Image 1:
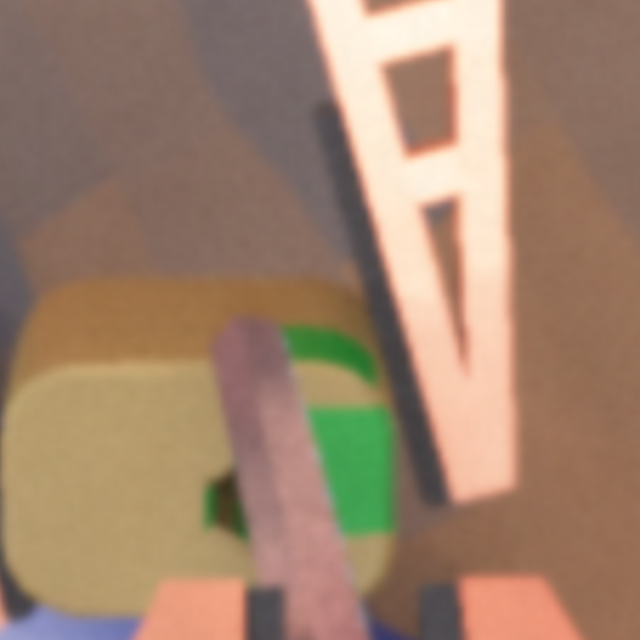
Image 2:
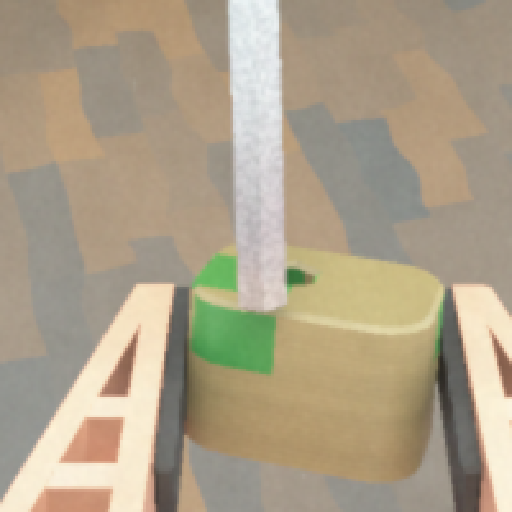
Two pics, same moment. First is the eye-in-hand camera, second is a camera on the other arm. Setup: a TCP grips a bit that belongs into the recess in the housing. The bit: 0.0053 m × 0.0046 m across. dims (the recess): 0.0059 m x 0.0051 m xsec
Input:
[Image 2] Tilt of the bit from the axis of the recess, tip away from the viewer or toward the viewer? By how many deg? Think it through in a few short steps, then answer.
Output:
Tip at [262, 303]
20 mm back along its center line: [255, 102]
If it were straight, that would be at [275, 104]
The difference has a component of 1.3 px away from the viewer
At about 2.98 px/mm, that's 1.3 / 2.98 = 0.4 mm
Its back end leans asin(0.4 / 20) = 1° that way, so its tip points toward the viewer
=> 1° toward
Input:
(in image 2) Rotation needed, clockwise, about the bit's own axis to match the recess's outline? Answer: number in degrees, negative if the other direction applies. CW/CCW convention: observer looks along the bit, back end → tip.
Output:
19
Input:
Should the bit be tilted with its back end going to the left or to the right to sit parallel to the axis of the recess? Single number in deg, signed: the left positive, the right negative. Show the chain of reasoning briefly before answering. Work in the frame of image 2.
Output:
Tip at [262, 303]
20 mm back along its center line: [255, 102]
If it were straight, that would be at [275, 104]
The difference has a component of 19.7 px to the left
At about 10.54 px/mm, that's 19.7 / 10.54 = 1.9 mm
Its back end leans asin(1.9 / 20) = 5° that way, so its tip points to the right
=> -5
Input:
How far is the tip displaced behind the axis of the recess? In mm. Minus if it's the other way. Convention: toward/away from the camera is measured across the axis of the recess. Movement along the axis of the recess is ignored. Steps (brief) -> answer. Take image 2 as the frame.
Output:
Image 2: tip at [262, 303], recess at [288, 272]
Image 1: tip at [249, 350], recess at [253, 506]
Let g be the gap along the axis, d the offset away from image 2's camera, and s the offset to the right in image 2
s ≈ -2.5 mm
In image 2 it looks -3.1 mm out along the axis: 0.92 g + 0.39 d = -3.1
In image 1 it looks -9.6 mm out along the axis: 0.41 g + 0.88 d + 0.23 s = -9.6
Solving: g = 1.2 mm, d = -10.8 mm
=> -10.8
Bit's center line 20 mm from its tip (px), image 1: [282, 480]
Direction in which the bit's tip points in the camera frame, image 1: [-0.08, -0.18, 0.98]
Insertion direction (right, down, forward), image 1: [0.02, -0.19, 0.98]
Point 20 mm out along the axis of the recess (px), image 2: [301, 87]
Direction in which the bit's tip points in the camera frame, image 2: [0.03, 0.99, 0.14]
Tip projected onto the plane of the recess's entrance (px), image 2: [261, 315]
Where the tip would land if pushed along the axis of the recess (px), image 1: [249, 343]
